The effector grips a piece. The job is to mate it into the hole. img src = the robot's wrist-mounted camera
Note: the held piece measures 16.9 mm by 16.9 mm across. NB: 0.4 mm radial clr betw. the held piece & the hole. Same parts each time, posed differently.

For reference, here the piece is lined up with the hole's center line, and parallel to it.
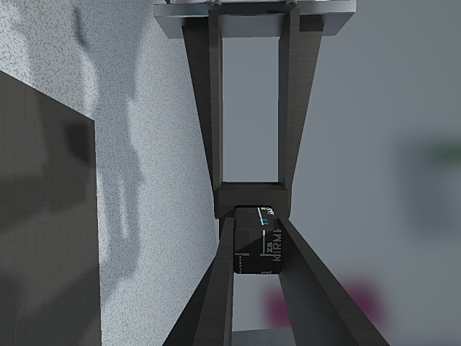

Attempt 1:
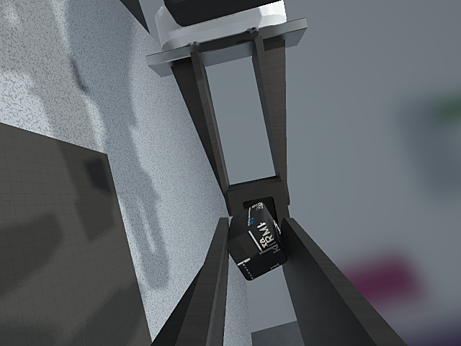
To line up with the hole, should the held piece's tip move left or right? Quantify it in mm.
Right, 3.8 mm
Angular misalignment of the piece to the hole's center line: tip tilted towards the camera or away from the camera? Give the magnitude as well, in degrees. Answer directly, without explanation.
0°
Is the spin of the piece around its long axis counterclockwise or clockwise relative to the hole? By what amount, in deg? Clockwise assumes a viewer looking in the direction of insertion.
Counterclockwise, 20°
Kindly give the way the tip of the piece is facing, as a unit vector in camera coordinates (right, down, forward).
[0.09, -0.16, 0.98]

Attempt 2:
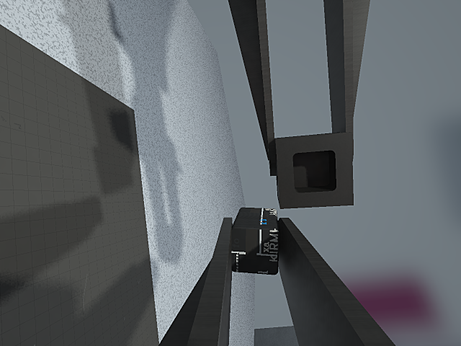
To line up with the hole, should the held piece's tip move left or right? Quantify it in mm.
Right, 24.2 mm
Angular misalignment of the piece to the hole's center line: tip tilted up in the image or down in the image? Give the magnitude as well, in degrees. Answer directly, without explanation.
Down, 1°
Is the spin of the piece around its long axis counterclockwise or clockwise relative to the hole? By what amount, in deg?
Clockwise, 5°
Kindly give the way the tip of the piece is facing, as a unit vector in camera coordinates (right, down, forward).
[0.15, -0.13, 0.98]
